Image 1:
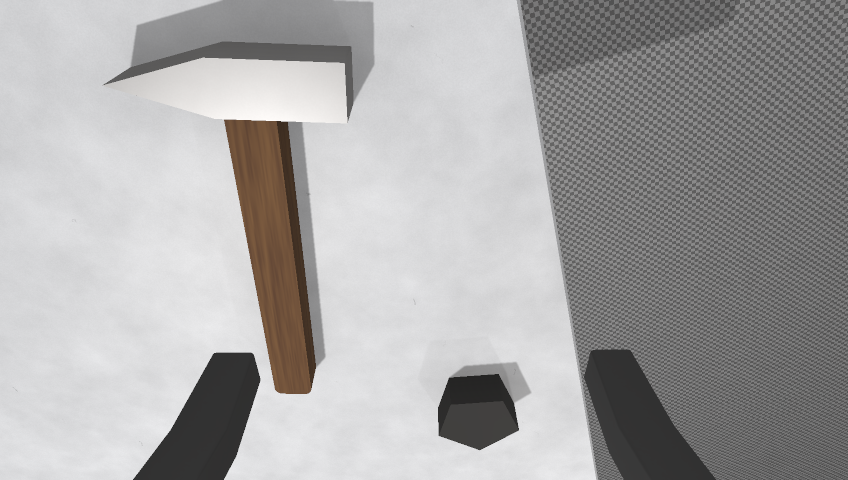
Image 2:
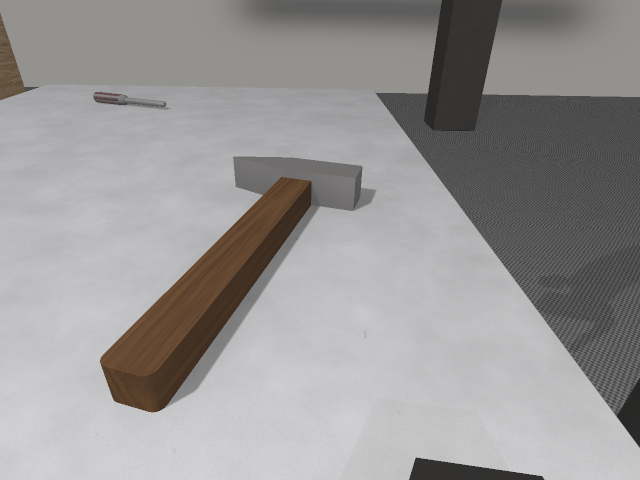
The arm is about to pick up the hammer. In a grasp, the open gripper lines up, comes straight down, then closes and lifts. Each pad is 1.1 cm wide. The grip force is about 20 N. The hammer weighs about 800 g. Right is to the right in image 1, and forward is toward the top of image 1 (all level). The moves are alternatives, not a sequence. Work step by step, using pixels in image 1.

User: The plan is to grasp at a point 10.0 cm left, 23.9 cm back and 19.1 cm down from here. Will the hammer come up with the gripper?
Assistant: Open fingertips: (248, 387) and (349, 386)
Their height above the table: 0.8 cm
Way in: clear.
Between the pads: nothing. They close 0.4 cm to the side of it.
Answer: No

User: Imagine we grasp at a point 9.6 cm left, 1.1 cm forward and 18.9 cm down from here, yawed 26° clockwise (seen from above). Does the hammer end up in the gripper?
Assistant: Open fingertips: (163, 48) and (315, 113)
Their height above the table: 1.1 cm
Way in: a finger hits the hammer at (313, 119).
Answer: No.

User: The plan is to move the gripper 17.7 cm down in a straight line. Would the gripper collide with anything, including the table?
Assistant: Path of the gripper's tip: (422, 366) to (420, 109)
Height above the table: 20.0 cm to 2.3 cm
After 16.9 cm, a finger hits the hammer at (339, 105).
Answer: Yes
